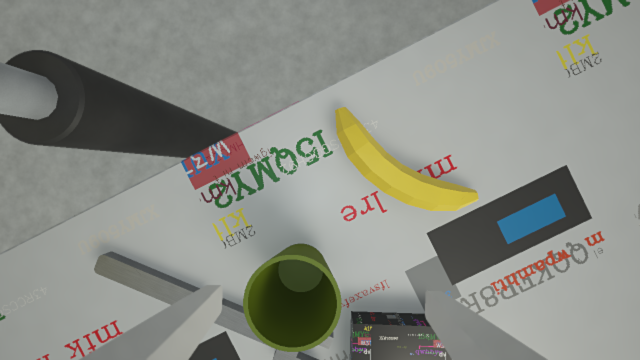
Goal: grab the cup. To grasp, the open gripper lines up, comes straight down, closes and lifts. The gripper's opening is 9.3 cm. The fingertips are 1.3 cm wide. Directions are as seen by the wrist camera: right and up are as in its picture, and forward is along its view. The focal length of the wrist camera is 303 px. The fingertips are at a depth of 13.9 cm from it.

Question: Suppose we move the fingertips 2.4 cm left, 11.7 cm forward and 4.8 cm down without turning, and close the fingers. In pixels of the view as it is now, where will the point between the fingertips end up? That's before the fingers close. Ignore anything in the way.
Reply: (293, 301)

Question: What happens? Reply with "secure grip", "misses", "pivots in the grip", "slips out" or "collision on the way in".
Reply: secure grip
